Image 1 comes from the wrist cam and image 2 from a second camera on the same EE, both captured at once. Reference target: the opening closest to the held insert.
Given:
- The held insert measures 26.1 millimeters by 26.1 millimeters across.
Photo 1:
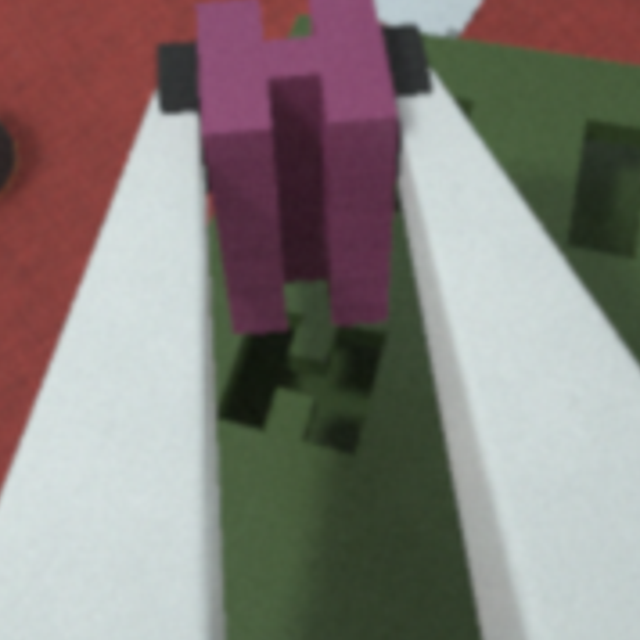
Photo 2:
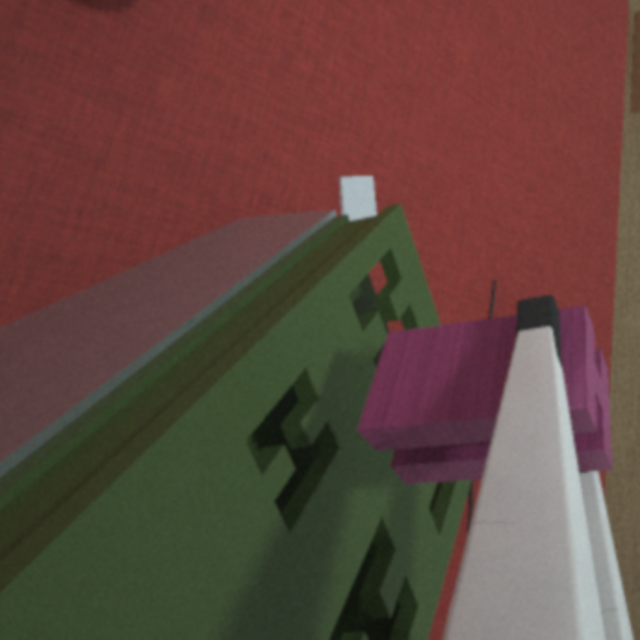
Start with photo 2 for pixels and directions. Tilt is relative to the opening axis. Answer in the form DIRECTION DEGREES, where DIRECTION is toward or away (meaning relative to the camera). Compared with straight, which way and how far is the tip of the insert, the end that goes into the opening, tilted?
away 2

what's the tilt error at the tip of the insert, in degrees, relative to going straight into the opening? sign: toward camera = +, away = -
-2°

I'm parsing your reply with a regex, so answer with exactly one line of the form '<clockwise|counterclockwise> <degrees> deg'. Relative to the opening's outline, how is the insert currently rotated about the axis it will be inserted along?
counterclockwise 21 deg

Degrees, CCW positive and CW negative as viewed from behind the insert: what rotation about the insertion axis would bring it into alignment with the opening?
-21°

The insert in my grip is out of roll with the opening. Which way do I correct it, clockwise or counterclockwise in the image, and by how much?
Clockwise, by 21°.

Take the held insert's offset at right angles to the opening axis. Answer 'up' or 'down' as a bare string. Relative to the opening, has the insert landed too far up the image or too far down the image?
up

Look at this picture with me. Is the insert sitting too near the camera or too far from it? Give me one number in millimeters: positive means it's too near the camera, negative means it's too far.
-5 mm

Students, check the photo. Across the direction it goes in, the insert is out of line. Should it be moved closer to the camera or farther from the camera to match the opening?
Closer
